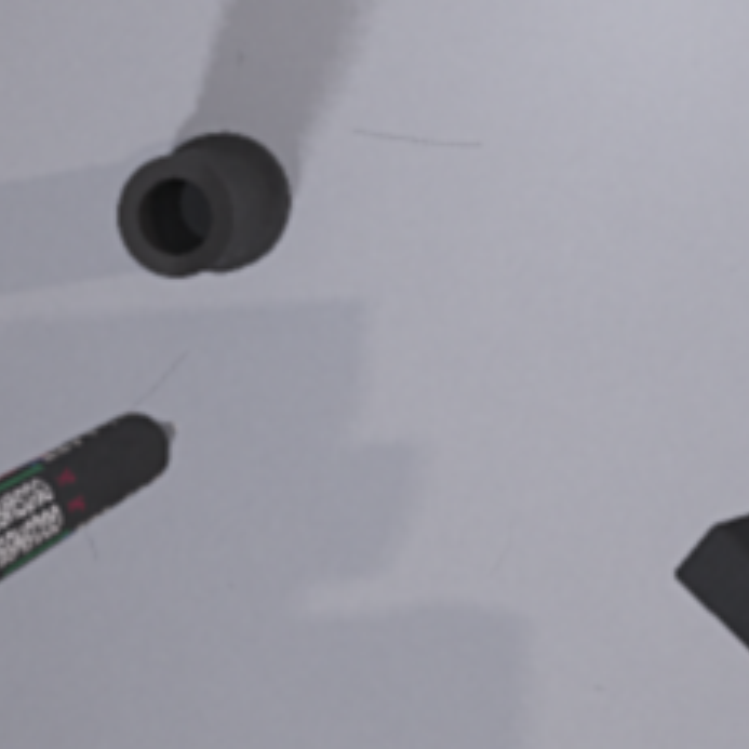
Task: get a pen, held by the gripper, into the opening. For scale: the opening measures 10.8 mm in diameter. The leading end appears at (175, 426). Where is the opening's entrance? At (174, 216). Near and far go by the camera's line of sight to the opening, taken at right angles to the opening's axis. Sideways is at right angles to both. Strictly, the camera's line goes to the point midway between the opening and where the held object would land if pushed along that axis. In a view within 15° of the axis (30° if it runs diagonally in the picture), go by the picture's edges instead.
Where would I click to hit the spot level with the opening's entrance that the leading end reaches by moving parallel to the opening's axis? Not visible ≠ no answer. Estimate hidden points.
(180, 422)

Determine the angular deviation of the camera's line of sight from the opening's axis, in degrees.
18

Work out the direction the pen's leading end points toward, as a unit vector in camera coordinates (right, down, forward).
[0.06, -0.17, 0.98]

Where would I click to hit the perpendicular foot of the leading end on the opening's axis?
(169, 218)

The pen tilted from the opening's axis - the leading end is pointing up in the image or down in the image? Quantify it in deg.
3° down

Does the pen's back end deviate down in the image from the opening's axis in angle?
No

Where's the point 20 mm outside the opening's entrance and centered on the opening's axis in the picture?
(127, 231)

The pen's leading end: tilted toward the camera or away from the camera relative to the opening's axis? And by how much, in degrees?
3° toward

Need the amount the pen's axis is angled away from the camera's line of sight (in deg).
24

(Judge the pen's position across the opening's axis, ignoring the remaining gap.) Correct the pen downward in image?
No

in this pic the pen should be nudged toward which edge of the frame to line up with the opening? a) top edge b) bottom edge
a

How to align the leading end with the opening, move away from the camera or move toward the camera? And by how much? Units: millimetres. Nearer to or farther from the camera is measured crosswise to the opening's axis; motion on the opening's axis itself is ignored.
13 mm toward

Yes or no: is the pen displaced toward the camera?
No

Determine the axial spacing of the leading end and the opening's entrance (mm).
2

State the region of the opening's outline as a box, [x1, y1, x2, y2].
[137, 177, 211, 255]

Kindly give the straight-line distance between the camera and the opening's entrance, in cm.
21.7 cm

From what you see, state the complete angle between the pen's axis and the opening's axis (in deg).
4
